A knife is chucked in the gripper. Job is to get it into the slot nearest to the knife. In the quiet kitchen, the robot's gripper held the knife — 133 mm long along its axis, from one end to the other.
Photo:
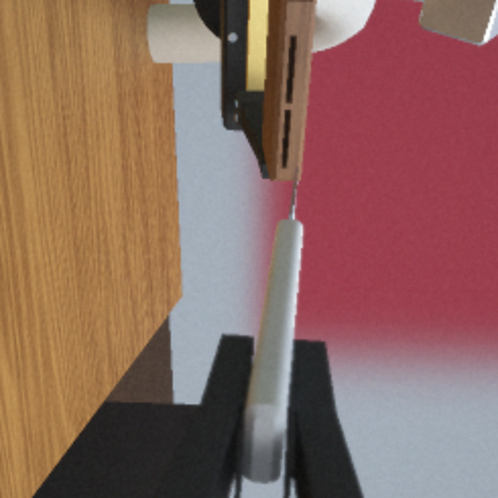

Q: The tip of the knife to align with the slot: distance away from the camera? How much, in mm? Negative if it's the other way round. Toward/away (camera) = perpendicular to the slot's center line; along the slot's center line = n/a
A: -7.8

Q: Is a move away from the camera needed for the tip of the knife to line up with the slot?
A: No

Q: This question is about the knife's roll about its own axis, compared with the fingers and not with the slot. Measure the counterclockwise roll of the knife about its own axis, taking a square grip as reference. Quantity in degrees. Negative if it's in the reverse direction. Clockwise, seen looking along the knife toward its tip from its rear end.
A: 0

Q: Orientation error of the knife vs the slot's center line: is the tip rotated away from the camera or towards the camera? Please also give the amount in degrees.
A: 10° away

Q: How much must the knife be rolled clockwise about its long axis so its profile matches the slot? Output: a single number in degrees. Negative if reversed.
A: -1

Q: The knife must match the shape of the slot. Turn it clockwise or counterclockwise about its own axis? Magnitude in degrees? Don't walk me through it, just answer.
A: 1° counterclockwise

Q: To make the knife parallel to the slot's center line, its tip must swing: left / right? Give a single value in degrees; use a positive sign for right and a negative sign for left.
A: -9
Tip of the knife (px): (295, 194)
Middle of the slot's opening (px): (285, 140)
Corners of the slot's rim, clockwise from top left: (285, 110), (291, 110), (286, 168), (281, 168)
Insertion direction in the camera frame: [-0.12, -0.64, 0.76]
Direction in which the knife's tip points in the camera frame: [0.07, -0.55, 0.83]
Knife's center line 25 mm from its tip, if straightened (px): (305, 230)
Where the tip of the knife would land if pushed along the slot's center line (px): (285, 159)
